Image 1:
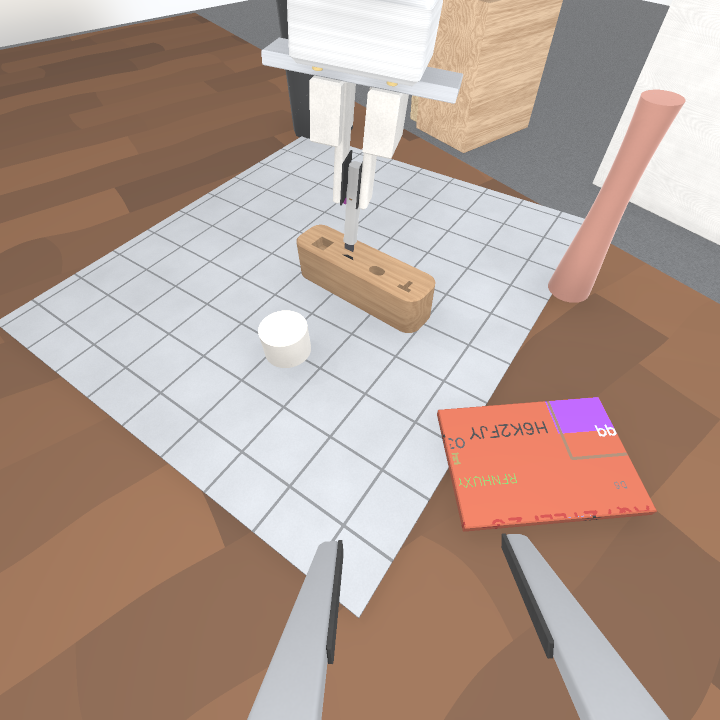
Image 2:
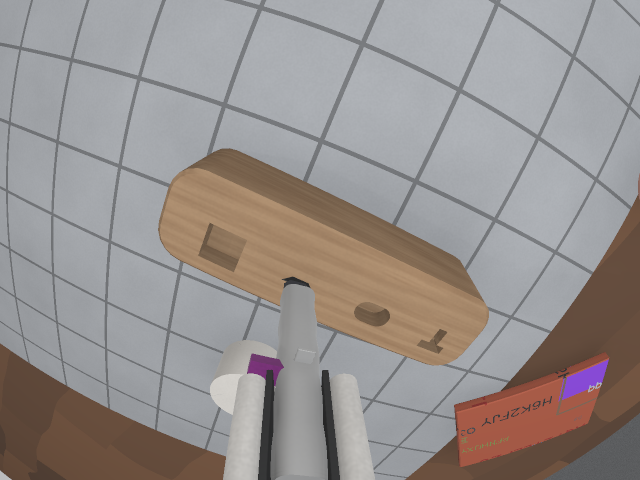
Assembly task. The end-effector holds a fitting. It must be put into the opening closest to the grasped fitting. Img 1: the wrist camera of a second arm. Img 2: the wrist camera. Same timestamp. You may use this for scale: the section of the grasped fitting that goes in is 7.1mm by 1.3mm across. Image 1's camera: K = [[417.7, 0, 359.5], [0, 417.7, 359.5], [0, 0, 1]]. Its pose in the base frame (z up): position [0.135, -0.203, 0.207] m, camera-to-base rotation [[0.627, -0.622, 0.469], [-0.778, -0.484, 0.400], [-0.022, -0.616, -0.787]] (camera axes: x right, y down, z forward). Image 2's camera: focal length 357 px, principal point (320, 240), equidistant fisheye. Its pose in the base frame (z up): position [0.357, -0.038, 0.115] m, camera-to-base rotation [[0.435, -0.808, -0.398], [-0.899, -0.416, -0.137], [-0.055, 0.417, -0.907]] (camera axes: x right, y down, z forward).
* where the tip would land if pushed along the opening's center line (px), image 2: (299, 276)
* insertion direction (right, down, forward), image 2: [0.05, -0.42, 0.91]
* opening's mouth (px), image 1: (348, 256)
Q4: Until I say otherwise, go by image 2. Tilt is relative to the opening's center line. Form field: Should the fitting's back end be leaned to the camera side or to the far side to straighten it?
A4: The back end should be leaned 2° to the far side.
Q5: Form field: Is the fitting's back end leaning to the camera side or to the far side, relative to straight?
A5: The back end leans 2° to the camera side.
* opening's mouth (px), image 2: (298, 283)
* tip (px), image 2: (297, 283)
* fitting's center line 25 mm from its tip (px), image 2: (297, 344)
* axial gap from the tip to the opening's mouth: 4 mm
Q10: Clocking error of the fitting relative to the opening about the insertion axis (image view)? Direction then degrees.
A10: CCW 9 deg
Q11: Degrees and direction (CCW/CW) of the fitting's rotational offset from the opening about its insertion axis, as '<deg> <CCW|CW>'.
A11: 9 CCW
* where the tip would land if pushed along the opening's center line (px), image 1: (349, 254)
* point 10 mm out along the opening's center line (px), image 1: (348, 244)
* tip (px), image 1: (349, 249)
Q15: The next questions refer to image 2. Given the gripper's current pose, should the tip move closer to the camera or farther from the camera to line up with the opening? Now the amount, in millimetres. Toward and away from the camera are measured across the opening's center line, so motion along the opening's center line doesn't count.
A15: 2 mm farther
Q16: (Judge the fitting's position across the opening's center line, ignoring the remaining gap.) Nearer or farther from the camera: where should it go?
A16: farther
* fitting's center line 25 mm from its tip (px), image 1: (352, 216)
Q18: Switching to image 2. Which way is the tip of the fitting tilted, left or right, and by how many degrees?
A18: Left, 6 degrees
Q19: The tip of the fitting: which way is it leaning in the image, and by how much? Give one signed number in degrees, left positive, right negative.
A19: 6°
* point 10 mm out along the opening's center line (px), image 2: (294, 303)
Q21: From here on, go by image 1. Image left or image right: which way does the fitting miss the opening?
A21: Image right
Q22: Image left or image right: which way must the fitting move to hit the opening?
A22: Image left
